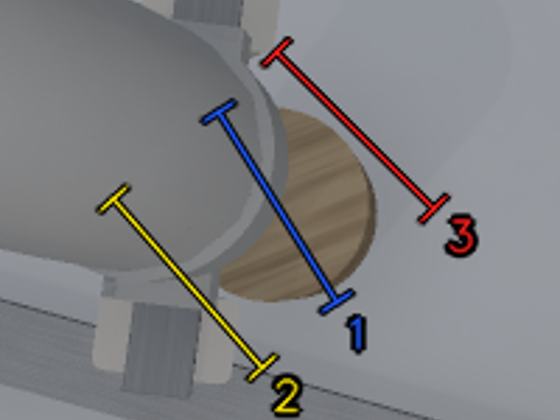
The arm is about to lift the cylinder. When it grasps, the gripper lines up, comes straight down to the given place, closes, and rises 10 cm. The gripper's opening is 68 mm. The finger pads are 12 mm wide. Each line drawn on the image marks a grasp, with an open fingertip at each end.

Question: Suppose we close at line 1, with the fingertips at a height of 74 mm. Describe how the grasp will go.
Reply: It's held firmly, and lifts cleanly.
